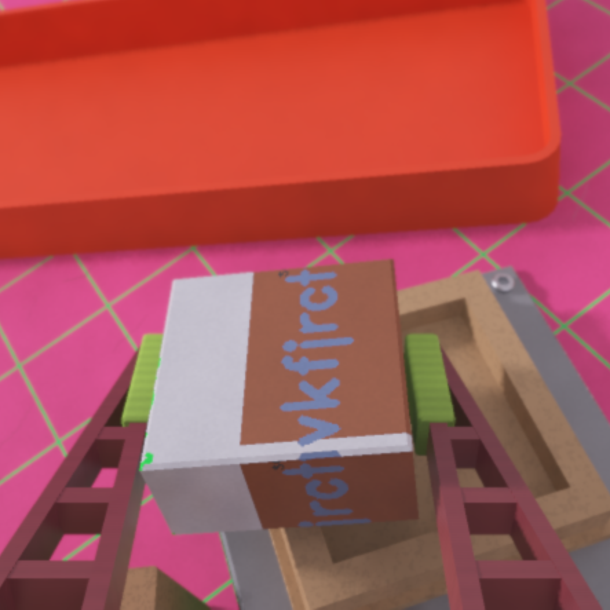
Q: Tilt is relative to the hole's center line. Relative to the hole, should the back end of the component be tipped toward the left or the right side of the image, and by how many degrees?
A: Toward the right side, 8.8 degrees
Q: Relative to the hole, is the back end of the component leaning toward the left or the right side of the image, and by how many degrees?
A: Toward the left side, 8.8 degrees
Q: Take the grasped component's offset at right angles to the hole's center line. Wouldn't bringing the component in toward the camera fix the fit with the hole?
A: No
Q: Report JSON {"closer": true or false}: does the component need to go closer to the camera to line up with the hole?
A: {"closer": false}
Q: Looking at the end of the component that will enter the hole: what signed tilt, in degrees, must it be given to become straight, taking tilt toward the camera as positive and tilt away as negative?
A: -5.9°
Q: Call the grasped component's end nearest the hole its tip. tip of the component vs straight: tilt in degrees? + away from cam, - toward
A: -5.9°
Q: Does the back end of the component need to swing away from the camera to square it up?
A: No
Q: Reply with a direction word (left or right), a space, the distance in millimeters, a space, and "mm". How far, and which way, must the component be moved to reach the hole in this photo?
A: right 21.7 mm
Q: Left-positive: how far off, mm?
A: 21.7 mm
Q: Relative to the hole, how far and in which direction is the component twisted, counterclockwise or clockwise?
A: It's twisted 17.9° clockwise.
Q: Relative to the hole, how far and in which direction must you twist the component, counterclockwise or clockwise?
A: Twist it 17.9° counterclockwise.
